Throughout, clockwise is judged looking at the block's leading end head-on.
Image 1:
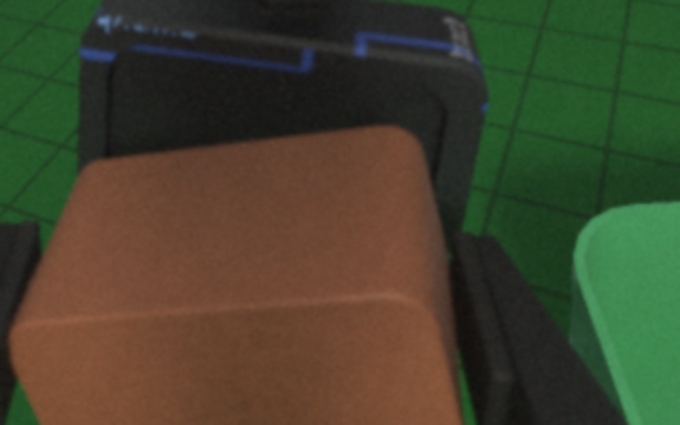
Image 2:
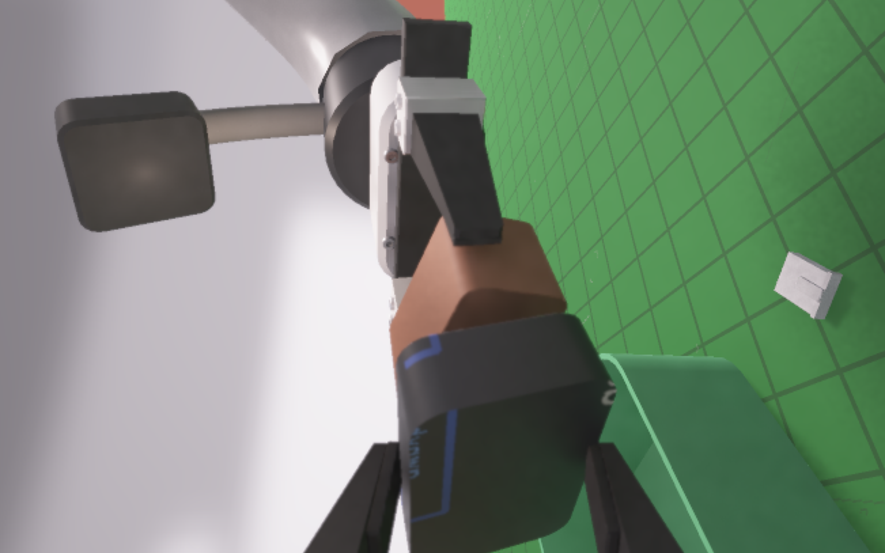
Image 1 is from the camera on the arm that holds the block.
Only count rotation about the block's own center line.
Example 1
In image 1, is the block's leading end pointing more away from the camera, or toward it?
away
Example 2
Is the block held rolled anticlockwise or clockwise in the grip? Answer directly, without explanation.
clockwise
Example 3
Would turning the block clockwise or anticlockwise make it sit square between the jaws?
anticlockwise
